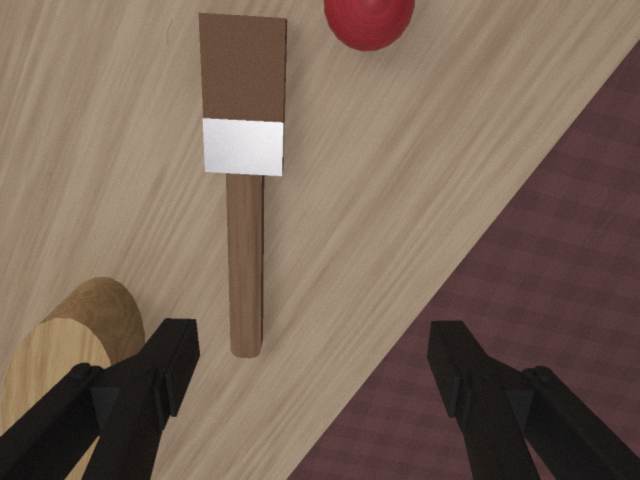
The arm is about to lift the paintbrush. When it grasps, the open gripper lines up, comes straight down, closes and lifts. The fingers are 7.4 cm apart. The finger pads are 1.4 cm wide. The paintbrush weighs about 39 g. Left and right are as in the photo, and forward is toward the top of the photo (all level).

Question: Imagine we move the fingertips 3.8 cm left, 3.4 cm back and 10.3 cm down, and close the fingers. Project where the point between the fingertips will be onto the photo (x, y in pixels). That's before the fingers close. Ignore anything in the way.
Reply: (247, 281)

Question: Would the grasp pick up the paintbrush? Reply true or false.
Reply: true
